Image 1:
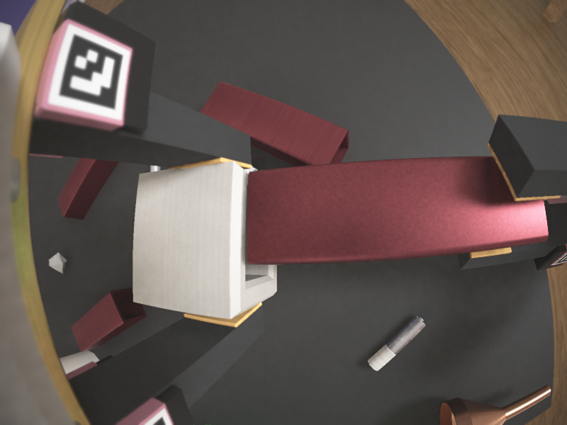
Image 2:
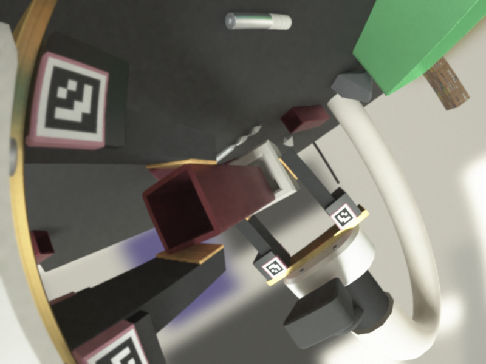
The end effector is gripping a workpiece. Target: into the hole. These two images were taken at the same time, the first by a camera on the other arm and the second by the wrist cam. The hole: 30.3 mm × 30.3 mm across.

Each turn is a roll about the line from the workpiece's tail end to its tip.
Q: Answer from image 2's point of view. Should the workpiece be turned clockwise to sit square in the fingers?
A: yes
